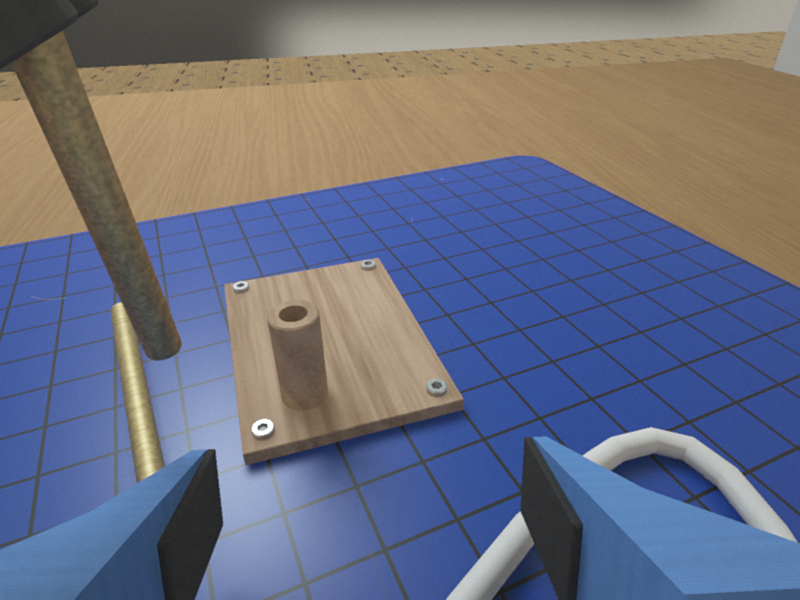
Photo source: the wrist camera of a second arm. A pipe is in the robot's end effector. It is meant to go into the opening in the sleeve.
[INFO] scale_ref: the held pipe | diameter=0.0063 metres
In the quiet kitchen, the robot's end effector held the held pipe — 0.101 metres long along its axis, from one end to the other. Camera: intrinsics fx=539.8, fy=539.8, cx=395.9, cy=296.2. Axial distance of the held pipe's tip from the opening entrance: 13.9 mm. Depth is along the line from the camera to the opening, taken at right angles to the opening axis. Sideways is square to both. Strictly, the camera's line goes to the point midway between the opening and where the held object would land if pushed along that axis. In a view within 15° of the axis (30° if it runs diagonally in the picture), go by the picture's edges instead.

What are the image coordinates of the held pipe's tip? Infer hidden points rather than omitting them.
(163, 347)
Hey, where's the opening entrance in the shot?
(293, 313)
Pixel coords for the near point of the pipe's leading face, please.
(164, 359)
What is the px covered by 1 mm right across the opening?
4.3
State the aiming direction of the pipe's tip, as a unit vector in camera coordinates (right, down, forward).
[-0.01, 0.74, 0.67]
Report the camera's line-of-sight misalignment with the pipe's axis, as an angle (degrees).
47
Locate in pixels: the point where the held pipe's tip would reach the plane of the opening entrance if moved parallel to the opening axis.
(182, 403)
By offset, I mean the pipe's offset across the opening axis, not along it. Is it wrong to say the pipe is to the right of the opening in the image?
Yes
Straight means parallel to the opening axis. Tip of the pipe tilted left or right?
Right
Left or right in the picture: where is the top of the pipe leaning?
Left
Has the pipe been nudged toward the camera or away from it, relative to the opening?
Toward it
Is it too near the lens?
Yes
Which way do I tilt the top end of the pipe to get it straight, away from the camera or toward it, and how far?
Away from the camera, 8 degrees
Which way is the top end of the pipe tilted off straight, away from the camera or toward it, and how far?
Toward the camera, 8 degrees
